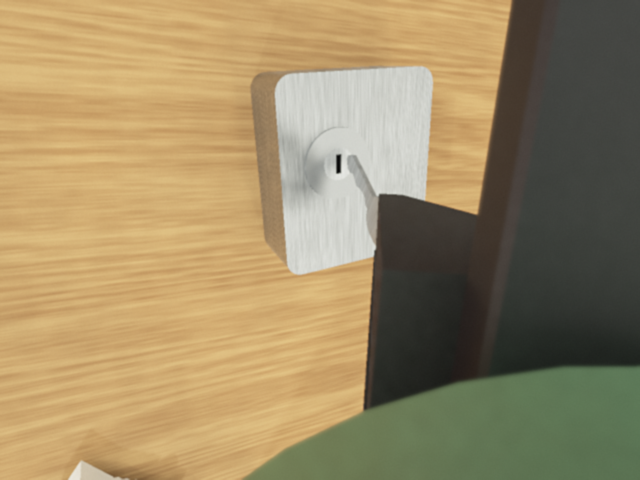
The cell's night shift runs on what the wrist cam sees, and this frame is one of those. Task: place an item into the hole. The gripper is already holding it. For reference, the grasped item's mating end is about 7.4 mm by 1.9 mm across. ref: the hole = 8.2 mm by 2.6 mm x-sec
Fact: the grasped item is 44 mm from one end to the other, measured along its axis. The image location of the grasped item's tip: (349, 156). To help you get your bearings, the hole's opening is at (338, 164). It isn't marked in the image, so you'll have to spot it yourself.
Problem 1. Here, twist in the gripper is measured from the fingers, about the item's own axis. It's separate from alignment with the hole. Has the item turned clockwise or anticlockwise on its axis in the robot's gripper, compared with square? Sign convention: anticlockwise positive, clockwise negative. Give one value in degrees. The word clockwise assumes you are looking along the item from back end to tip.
5

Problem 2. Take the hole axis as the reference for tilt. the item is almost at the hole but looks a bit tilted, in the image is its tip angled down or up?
its tip is angled up.

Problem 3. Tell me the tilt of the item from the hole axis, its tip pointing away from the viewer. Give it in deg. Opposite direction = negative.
-12

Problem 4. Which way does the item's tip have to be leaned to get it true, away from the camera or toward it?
Away

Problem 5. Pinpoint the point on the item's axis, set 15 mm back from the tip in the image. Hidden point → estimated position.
(362, 183)

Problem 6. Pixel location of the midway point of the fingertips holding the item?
(387, 224)

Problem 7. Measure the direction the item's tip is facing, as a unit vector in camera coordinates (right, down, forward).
[-0.31, -0.80, 0.51]

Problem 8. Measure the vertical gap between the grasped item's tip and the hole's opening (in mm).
3.6

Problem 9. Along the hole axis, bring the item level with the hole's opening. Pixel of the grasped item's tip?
(345, 155)

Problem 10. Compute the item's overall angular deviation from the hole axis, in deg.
33
